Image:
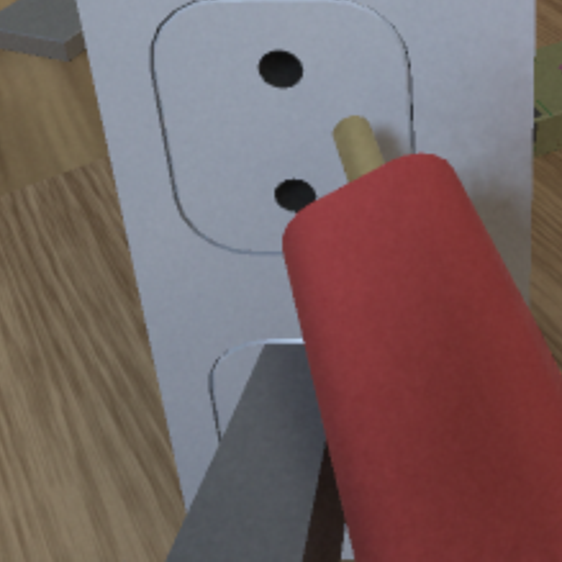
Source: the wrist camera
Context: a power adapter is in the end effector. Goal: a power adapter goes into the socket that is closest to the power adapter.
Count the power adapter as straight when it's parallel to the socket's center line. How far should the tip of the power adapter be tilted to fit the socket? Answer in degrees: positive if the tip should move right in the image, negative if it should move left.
+22°
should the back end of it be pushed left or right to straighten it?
left
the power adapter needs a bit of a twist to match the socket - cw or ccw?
cw
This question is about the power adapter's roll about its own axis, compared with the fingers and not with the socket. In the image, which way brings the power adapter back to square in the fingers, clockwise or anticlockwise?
clockwise
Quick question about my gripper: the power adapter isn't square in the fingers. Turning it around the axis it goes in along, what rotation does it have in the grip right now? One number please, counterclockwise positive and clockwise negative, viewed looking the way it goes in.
19°
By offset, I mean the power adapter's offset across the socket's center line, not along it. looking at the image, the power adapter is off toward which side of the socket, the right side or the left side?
the right side
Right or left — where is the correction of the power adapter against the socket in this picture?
Left
